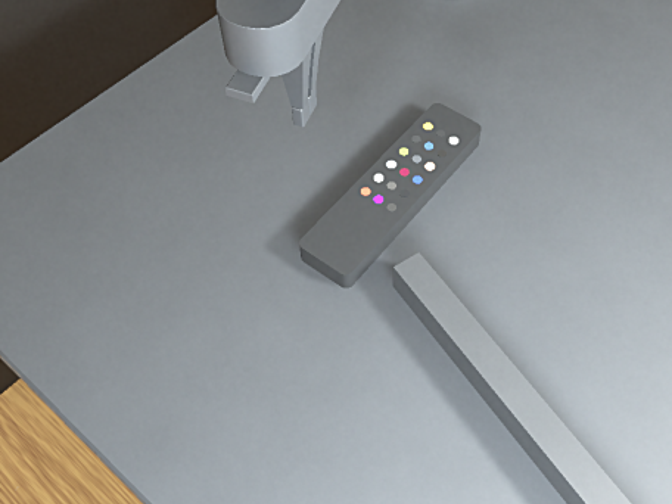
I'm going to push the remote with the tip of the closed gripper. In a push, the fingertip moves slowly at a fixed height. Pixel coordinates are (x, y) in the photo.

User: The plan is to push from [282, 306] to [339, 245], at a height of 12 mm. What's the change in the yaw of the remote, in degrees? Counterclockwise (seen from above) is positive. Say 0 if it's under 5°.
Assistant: 0
